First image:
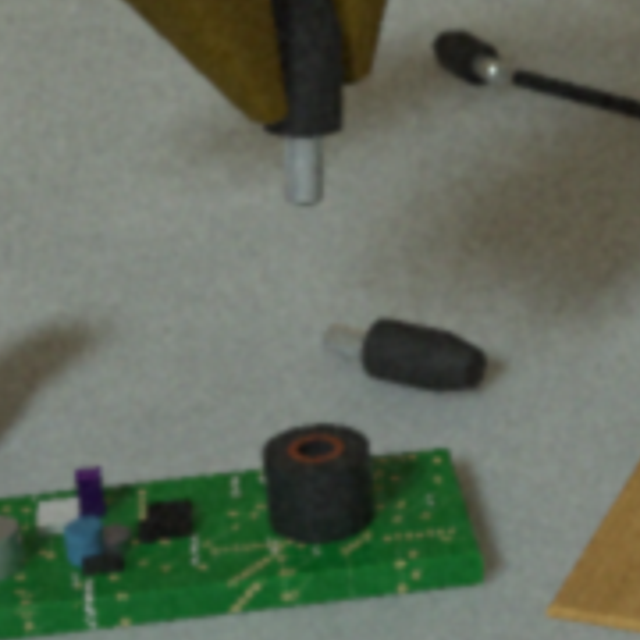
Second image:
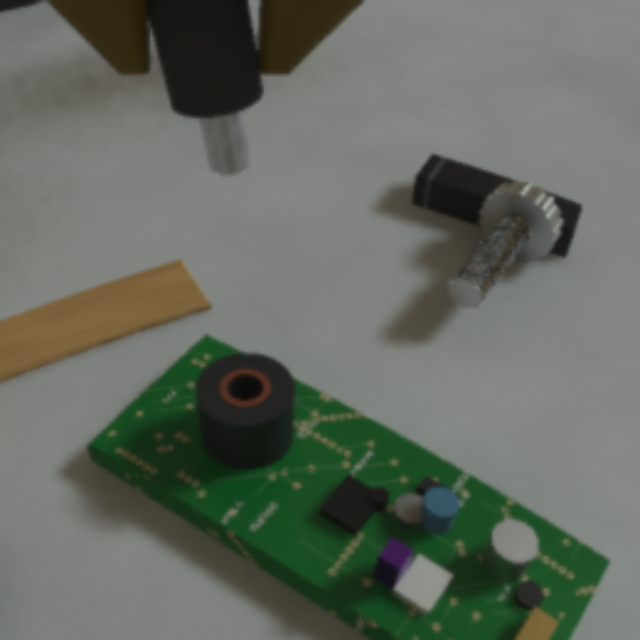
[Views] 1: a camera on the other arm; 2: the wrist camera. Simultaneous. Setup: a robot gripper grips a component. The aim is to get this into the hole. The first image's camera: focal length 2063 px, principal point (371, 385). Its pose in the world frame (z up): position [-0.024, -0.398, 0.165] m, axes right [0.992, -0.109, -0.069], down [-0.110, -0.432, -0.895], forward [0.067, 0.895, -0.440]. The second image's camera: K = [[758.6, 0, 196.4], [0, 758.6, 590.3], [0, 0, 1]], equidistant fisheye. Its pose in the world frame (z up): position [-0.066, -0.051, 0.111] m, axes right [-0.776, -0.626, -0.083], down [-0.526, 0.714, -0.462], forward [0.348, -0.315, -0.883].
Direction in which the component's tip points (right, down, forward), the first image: [0.01, 0.93, 0.36]
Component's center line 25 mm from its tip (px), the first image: (301, 29)
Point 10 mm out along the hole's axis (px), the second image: (242, 344)
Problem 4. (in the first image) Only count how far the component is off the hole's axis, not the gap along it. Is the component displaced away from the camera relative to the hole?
No
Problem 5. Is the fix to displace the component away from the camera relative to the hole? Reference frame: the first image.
Yes
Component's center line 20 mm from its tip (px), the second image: (203, 32)
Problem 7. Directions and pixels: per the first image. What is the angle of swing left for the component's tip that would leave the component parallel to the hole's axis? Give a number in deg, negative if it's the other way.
-4
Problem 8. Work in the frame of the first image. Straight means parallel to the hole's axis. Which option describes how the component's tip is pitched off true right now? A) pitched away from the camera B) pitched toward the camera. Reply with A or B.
B
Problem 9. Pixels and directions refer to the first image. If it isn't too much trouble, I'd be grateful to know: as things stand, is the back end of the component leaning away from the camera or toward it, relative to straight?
Away
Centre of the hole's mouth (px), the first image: (315, 448)
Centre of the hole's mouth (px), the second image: (245, 387)
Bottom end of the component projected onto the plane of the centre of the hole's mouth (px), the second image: (243, 377)
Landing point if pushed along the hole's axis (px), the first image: (326, 452)
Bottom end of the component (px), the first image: (304, 202)
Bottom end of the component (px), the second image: (231, 168)
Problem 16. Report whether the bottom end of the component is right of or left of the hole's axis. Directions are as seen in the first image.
Right
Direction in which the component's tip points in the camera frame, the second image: [0.19, 0.44, 0.88]
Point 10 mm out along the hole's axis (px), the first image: (310, 390)
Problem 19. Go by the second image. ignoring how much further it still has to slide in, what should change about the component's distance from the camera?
make it closer
